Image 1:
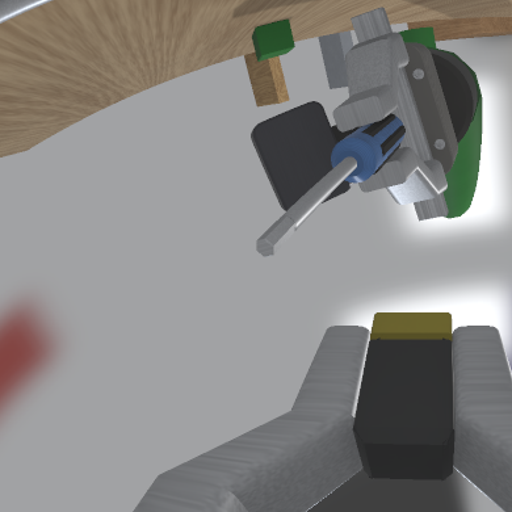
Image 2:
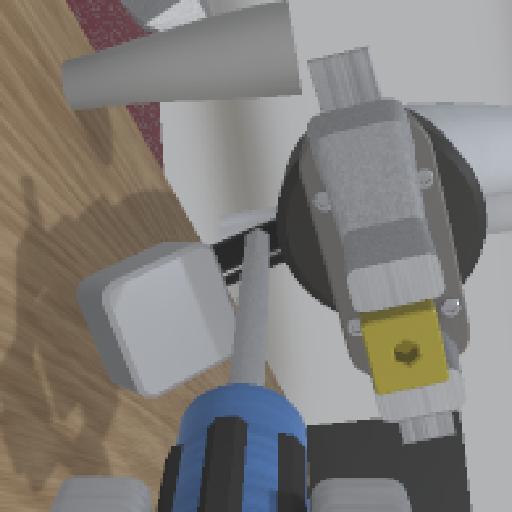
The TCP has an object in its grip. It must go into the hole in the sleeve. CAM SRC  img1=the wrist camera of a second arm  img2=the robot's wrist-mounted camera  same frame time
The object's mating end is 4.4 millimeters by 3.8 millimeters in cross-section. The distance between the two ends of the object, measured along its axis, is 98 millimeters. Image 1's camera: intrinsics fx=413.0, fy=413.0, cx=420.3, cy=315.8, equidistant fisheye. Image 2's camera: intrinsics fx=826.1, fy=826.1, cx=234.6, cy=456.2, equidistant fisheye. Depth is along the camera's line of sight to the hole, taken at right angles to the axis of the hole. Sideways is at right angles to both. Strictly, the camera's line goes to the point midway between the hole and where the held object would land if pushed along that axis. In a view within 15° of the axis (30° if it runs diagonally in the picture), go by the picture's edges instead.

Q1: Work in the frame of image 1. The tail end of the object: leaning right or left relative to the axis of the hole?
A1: Right

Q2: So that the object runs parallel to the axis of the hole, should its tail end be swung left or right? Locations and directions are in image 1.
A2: Left

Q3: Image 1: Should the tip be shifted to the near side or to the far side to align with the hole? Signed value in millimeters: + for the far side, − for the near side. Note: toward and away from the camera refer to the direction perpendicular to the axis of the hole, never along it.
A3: 7

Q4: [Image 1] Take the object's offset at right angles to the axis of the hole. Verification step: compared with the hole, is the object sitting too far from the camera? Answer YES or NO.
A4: NO

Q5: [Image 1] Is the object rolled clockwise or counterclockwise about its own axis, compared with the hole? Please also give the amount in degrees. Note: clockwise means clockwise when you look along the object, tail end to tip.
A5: 15 degrees clockwise

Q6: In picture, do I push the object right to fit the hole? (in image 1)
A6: Yes
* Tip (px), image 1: (264, 248)
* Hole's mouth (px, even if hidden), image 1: (414, 338)
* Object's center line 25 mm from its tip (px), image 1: (314, 197)
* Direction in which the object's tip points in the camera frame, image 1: [-0.17, 0.61, -0.77]
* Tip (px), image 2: (257, 239)
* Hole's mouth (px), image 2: (405, 353)
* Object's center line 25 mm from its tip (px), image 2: (252, 310)
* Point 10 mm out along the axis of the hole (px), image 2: (410, 377)
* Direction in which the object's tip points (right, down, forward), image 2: [0.05, -0.62, 0.78]
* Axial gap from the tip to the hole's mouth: 3 mm
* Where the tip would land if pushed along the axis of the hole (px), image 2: (259, 235)
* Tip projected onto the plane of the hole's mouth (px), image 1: (259, 256)

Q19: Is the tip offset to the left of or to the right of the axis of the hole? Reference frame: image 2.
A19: Left

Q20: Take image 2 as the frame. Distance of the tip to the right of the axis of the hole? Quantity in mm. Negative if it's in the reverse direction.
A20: -25
